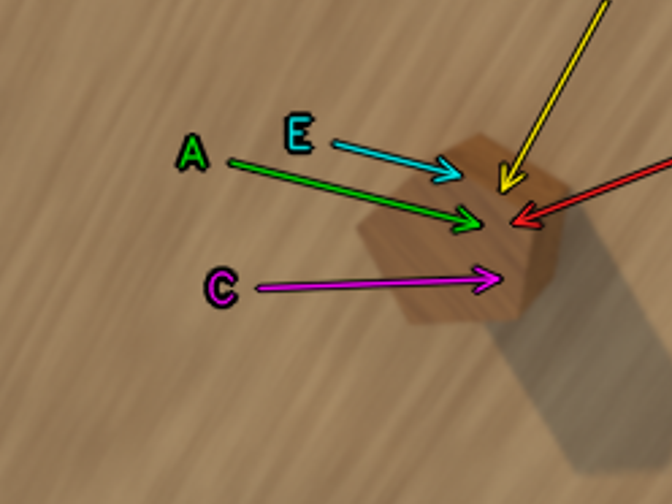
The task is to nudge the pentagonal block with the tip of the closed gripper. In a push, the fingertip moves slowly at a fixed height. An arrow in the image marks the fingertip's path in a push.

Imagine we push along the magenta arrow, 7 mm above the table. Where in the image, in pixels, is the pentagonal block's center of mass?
[473, 232]

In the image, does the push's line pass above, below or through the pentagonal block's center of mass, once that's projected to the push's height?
Below it

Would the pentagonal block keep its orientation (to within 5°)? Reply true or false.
false
